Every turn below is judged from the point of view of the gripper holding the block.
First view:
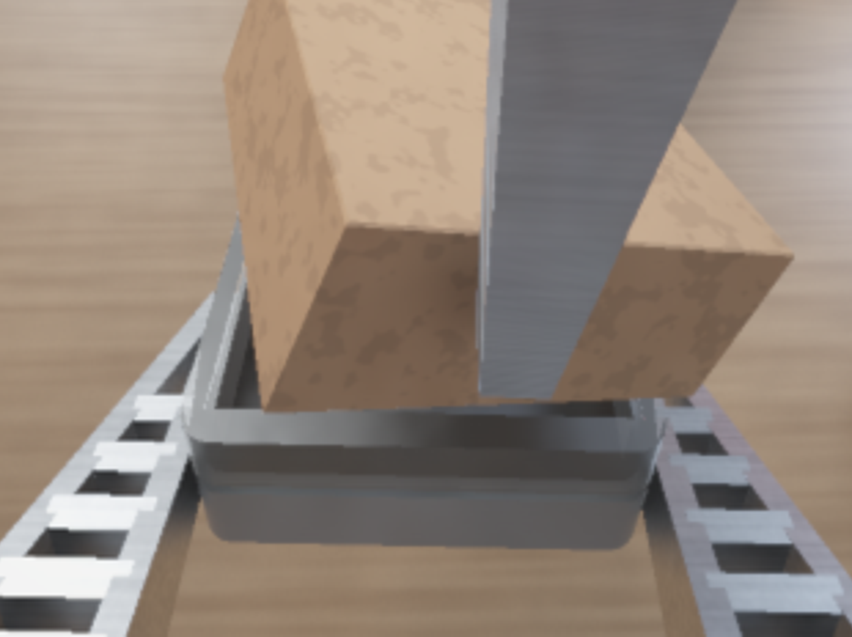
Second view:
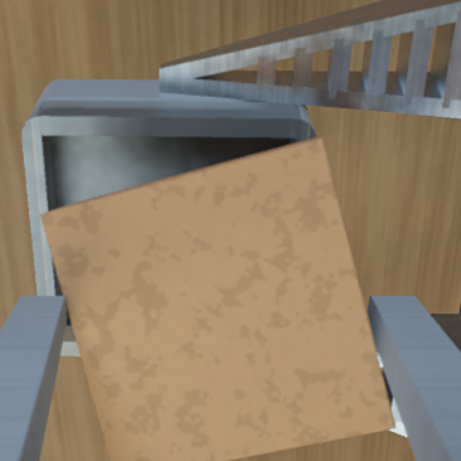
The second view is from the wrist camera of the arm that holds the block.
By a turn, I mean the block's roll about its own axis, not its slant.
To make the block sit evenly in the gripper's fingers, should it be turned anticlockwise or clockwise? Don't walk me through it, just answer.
clockwise
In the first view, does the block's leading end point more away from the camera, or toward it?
away
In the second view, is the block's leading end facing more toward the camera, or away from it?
away
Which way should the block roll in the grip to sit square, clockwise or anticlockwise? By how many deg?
15 degrees clockwise
